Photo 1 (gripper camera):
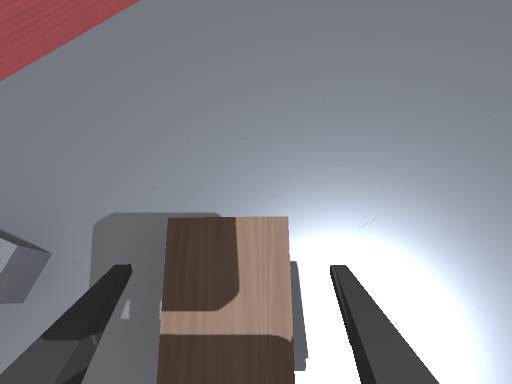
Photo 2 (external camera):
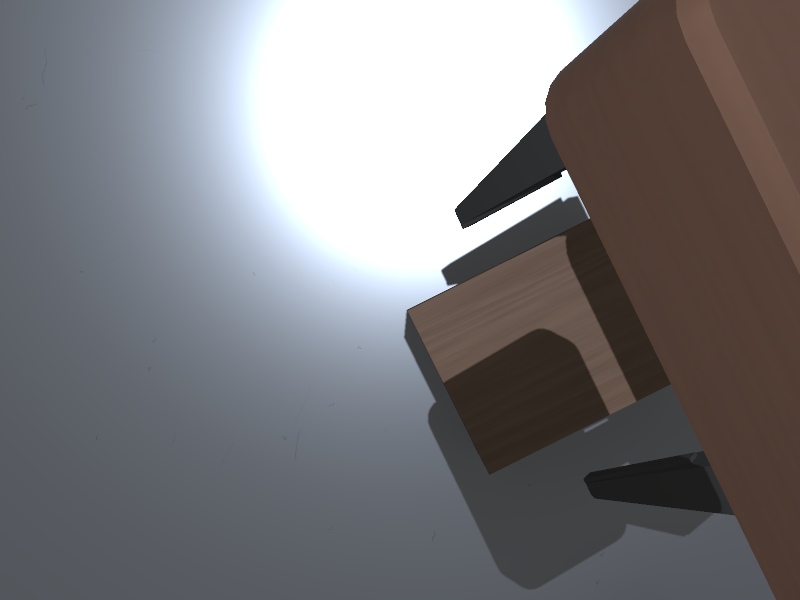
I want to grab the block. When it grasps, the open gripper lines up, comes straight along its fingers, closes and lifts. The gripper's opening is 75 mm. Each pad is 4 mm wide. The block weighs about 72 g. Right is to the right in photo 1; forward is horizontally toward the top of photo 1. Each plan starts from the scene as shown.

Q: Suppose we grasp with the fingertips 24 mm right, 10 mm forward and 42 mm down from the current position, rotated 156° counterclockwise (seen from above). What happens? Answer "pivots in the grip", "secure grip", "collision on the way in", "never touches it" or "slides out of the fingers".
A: slides out of the fingers

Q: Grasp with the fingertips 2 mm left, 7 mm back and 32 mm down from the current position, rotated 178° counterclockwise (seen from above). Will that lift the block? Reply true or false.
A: true

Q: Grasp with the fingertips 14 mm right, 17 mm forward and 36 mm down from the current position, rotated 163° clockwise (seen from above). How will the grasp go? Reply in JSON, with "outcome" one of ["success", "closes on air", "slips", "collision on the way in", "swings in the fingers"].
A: {"outcome": "collision on the way in"}

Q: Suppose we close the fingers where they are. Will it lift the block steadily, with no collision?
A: No

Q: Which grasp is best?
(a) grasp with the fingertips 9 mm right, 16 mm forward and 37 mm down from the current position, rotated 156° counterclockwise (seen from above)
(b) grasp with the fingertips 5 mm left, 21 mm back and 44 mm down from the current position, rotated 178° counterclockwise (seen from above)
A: (b)

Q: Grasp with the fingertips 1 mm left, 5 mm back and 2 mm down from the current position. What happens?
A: The fingers miss it, and close on air.

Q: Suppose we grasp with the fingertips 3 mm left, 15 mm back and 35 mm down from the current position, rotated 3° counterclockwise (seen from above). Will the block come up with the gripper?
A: Yes

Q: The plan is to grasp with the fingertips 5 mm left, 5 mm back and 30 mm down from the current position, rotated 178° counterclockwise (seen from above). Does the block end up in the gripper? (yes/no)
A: yes
